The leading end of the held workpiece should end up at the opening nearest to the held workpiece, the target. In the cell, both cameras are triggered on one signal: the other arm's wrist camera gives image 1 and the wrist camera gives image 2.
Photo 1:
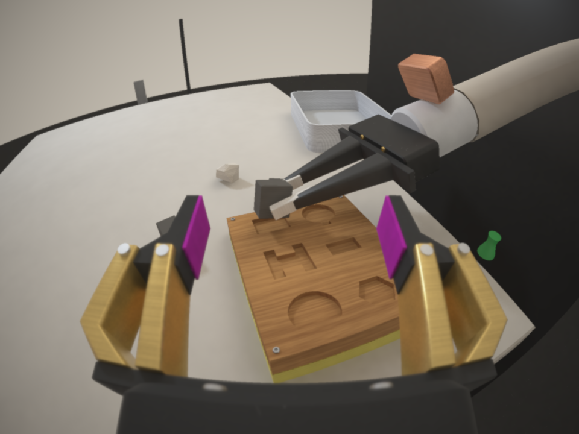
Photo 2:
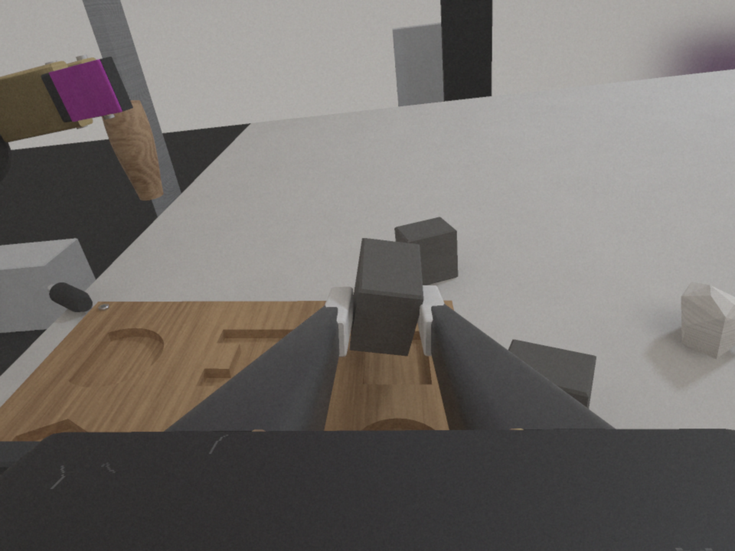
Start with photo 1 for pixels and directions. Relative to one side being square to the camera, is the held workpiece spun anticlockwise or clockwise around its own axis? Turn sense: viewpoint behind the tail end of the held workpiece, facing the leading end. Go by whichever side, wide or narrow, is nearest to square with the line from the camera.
anticlockwise
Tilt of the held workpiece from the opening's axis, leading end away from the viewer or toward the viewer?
toward
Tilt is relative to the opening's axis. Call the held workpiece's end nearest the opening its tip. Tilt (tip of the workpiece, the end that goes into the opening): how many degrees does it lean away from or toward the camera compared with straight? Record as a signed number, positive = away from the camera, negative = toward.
-11.5°
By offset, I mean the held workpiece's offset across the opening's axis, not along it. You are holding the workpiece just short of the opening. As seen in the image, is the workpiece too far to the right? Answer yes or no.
Yes
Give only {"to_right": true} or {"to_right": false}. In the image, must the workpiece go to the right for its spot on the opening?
{"to_right": false}
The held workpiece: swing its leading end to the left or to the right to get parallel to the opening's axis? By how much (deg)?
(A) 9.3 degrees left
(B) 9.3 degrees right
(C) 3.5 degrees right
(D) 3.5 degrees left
B
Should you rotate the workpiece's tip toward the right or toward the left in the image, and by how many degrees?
Toward the right, 9.3°
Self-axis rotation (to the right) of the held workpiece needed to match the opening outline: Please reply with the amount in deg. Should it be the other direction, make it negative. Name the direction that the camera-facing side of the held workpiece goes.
-0.8
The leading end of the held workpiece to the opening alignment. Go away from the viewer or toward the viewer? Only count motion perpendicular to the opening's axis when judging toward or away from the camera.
away
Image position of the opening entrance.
(270, 223)
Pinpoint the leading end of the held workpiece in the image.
(271, 214)
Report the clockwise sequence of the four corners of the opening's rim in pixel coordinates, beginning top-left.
(251, 220), (283, 213), (291, 226), (257, 234)
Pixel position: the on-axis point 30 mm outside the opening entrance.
(268, 193)
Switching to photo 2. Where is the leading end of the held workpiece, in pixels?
(378, 325)
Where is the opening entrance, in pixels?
(396, 355)
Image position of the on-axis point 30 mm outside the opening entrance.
(396, 285)
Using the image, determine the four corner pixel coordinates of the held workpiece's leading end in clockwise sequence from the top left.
(355, 298), (403, 303), (404, 355), (351, 350)
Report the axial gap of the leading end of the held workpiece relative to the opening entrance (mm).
13.3
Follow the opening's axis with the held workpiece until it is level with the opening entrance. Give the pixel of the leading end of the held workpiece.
(379, 355)
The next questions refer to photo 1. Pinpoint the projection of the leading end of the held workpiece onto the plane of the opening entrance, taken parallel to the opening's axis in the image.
(272, 227)
